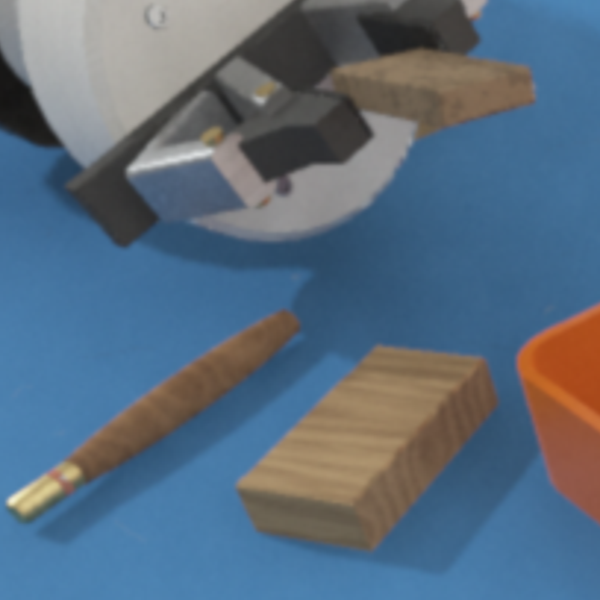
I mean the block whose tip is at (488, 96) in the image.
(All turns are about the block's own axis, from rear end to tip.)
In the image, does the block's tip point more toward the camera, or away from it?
toward
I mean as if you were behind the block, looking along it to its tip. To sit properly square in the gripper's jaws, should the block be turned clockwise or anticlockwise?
clockwise
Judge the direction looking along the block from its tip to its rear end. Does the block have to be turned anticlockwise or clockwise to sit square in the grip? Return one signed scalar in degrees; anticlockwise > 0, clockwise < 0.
24
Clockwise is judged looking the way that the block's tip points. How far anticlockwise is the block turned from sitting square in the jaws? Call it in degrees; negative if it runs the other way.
24
